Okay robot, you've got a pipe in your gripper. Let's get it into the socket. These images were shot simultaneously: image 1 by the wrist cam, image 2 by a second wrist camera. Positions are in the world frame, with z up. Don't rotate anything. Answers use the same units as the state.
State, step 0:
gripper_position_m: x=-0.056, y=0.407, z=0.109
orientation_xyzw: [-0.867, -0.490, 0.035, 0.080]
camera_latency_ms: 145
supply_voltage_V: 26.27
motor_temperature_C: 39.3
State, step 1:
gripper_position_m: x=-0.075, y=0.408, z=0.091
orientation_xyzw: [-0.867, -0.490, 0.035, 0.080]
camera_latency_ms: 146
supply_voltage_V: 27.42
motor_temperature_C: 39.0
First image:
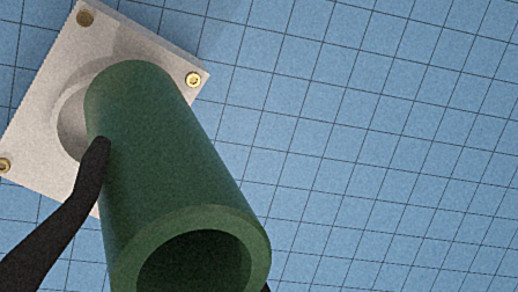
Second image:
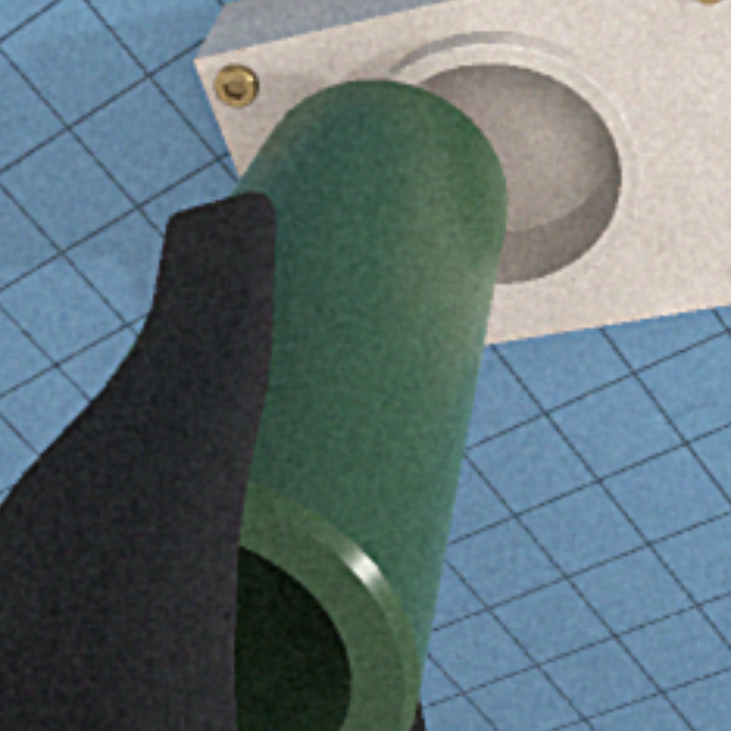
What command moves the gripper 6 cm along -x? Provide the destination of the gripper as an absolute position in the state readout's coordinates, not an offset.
x=-0.135, y=0.408, z=0.091
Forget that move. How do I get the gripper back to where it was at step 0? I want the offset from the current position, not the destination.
x=0.019, y=-0.001, z=0.018
